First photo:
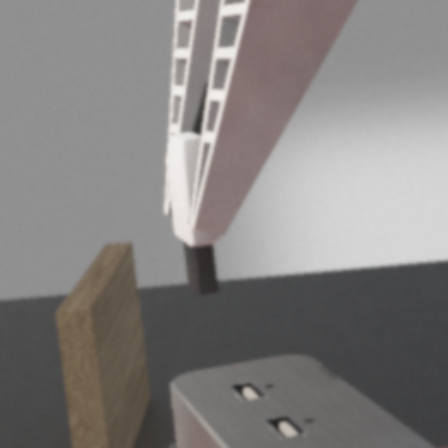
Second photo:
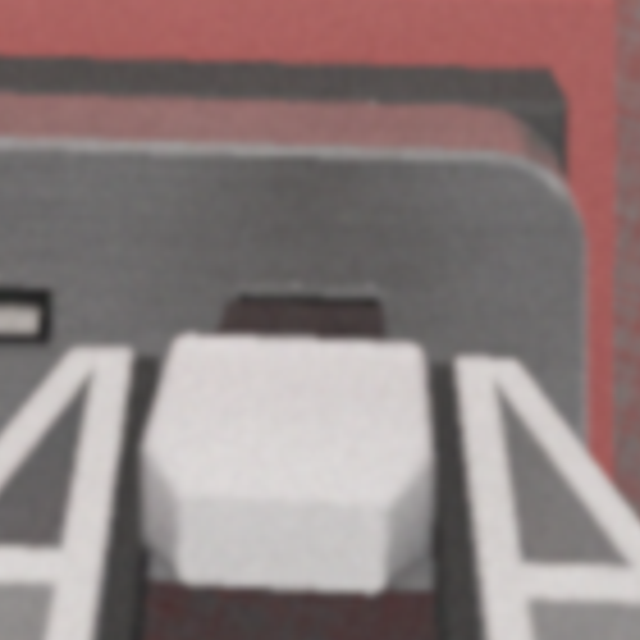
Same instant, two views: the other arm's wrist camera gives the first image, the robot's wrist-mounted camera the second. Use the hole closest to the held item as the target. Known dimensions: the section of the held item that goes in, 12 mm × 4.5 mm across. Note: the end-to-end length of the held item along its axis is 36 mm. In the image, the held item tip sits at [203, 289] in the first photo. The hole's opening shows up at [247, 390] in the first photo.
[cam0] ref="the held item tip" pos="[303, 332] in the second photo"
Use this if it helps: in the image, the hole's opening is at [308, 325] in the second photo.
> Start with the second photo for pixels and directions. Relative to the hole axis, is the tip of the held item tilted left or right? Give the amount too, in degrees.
Right, 1.3°
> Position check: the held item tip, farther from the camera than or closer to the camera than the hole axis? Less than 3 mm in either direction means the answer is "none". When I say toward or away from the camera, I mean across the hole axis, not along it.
Closer
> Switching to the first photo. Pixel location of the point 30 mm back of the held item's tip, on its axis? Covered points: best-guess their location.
[188, 161]
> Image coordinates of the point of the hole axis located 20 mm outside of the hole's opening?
[239, 308]
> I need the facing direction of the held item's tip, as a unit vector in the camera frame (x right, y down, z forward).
[0.11, 0.98, 0.18]
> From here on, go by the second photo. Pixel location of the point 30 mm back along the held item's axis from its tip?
[286, 500]
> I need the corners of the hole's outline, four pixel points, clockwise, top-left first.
[236, 293], [381, 297], [380, 357], [235, 352]
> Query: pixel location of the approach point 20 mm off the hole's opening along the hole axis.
[305, 412]
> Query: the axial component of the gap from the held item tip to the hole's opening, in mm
26 mm
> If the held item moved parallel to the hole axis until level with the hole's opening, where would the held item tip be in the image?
[307, 230]
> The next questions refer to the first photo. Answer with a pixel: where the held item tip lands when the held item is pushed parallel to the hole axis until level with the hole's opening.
[215, 397]
